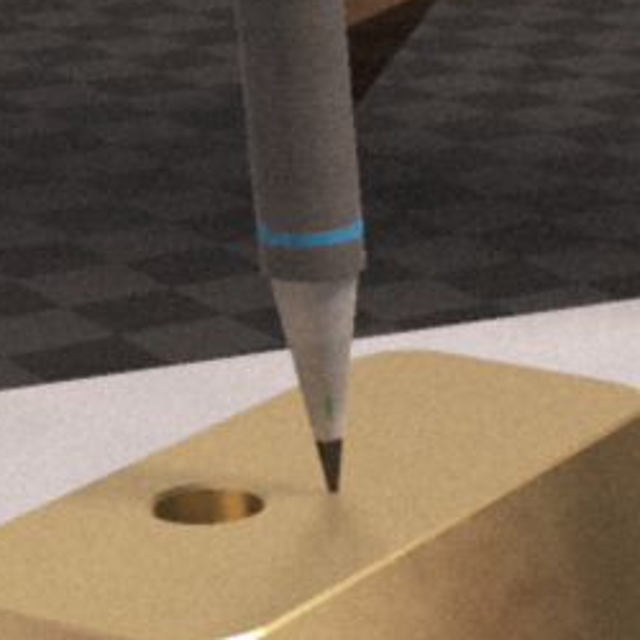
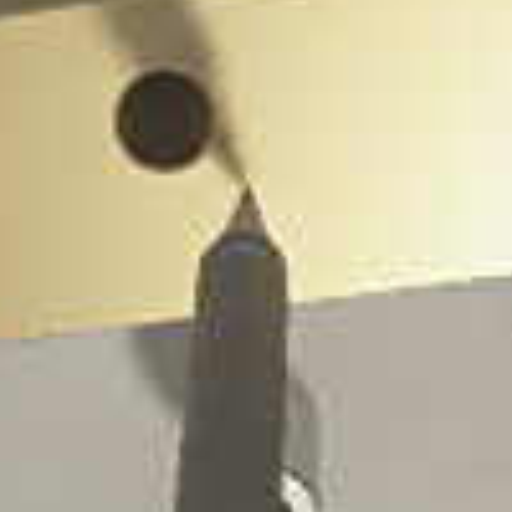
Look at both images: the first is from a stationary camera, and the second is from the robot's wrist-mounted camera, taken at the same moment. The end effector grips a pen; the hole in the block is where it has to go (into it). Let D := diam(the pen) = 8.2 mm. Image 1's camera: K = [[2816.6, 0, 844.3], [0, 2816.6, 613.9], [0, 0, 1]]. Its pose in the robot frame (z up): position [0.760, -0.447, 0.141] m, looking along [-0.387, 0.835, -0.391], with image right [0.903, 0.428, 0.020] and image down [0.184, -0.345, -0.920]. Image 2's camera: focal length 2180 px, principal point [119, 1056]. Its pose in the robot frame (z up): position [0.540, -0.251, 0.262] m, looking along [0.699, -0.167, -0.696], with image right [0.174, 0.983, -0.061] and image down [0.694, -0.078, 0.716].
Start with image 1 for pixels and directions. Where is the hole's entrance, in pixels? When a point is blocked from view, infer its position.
[208, 503]
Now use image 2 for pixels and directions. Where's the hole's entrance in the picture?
[164, 122]
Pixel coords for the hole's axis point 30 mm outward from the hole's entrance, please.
[147, 272]
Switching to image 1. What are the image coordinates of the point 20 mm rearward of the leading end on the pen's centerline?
[312, 254]
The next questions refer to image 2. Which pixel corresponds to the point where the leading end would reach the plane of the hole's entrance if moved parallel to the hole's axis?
[247, 191]
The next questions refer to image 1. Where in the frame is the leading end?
[333, 490]
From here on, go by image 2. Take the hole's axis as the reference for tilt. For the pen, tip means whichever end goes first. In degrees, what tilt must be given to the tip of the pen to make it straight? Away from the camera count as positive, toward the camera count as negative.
-2°
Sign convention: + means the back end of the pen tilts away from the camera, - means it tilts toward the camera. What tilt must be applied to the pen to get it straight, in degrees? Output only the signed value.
+2
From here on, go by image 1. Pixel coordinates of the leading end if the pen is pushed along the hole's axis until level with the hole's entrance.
[333, 492]
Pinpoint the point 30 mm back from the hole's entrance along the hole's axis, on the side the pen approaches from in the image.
[181, 140]
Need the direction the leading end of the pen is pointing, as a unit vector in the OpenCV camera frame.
[0.02, 0.93, 0.37]
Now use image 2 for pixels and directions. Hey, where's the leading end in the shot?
[247, 192]
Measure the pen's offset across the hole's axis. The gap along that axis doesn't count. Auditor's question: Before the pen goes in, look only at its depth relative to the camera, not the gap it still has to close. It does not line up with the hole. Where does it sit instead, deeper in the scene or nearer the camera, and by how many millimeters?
Deeper in the scene, 5.9 mm
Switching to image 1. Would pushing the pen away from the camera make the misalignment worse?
Yes
